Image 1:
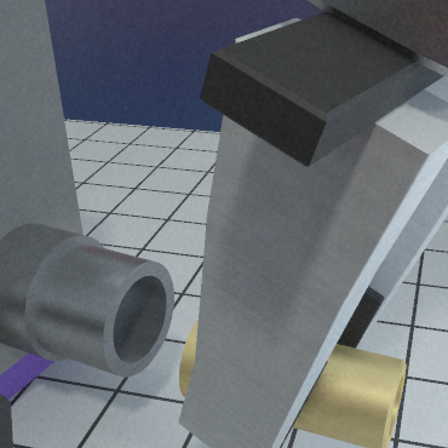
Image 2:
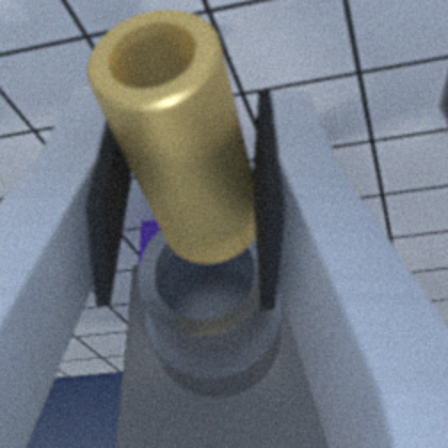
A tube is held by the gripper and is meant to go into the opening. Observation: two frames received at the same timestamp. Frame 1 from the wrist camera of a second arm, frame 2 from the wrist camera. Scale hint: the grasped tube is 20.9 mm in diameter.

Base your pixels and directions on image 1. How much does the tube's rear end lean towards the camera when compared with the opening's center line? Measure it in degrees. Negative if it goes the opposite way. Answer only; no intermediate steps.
-5.4
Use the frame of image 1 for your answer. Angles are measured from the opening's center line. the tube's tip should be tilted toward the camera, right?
no
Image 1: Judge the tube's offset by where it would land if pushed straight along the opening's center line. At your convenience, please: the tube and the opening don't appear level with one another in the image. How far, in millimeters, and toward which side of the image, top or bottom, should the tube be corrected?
Toward the top, 4 mm
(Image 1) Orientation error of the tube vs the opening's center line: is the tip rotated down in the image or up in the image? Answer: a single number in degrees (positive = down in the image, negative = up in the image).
+2.9
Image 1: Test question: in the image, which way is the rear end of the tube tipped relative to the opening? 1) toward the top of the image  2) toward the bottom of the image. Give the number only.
1
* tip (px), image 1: [198, 356]
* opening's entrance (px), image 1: [141, 319]
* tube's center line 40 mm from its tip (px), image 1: [359, 397]
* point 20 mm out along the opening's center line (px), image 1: [209, 340]
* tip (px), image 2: [211, 217]
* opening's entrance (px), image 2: [204, 270]
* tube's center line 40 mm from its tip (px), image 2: [165, 90]
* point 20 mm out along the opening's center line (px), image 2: [195, 227]
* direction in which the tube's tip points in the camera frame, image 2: [0.18, 0.60, 0.78]
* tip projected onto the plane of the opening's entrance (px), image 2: [218, 258]
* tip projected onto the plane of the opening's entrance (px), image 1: [135, 336]
